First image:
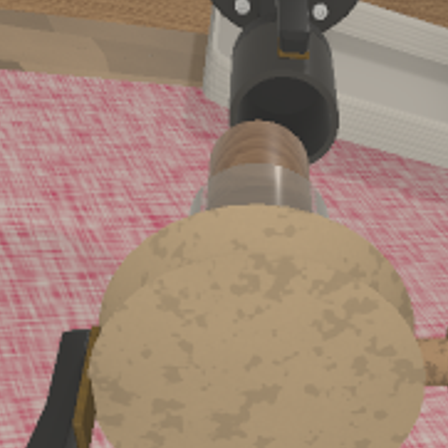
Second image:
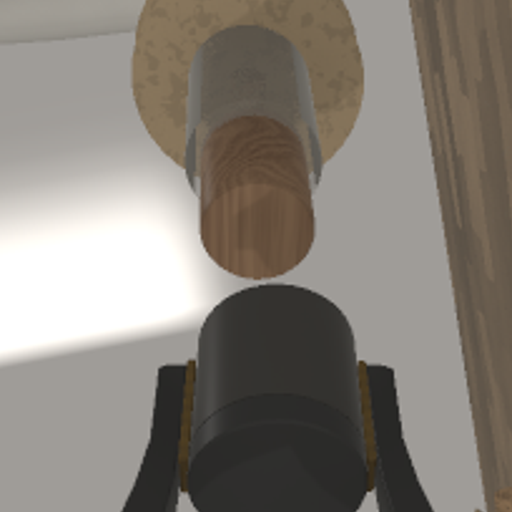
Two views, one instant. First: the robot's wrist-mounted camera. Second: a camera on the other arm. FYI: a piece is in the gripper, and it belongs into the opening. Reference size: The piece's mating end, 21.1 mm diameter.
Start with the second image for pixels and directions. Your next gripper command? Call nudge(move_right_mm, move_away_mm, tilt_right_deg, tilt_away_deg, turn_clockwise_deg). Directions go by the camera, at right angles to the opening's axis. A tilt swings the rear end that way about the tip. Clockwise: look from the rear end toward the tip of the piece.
nudge(3.4, 5.9, 2, 0, 0)
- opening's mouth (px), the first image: [284, 121]
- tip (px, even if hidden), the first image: [259, 164]
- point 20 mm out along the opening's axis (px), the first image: [285, 165]
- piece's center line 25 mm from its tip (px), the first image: [259, 226]
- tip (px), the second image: [258, 233]
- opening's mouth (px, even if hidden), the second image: [277, 348]
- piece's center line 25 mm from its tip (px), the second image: [254, 165]
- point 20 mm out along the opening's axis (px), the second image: [276, 279]
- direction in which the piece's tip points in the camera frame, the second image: [0.11, 0.69, -0.71]
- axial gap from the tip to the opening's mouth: 26 mm
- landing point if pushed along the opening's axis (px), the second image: [256, 319]
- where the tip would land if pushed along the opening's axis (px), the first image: [259, 106]
